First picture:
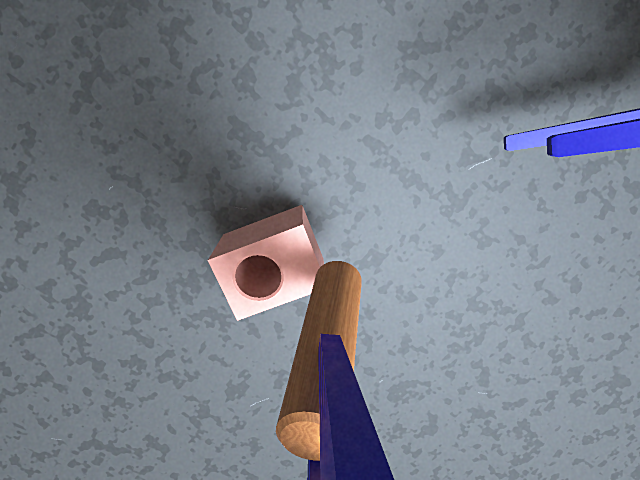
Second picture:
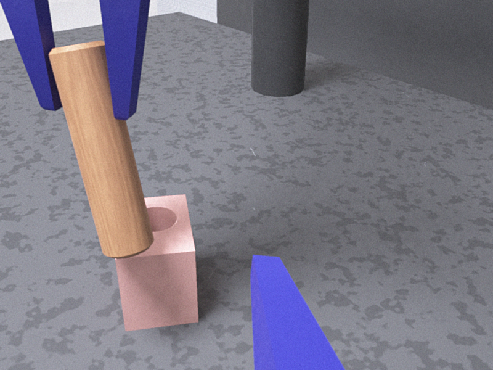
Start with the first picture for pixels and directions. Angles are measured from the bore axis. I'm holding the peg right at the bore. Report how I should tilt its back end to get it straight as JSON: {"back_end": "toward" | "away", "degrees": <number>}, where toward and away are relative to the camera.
{"back_end": "toward", "degrees": 13}

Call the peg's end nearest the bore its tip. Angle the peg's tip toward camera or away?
away

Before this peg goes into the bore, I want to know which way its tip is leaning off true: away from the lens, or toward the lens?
Toward the lens

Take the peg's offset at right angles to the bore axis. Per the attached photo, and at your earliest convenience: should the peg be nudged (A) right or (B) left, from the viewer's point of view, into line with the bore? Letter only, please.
B

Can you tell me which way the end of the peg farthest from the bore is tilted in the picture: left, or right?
Left

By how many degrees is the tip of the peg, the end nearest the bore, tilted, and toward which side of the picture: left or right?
11° to the right

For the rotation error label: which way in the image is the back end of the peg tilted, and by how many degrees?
Left, 11°

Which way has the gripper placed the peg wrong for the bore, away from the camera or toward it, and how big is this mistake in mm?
Toward the camera, 4.4 mm.

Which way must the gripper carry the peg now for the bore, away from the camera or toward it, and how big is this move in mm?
Away from the camera, 4.4 mm.

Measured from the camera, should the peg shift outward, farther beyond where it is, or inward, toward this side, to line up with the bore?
Outward
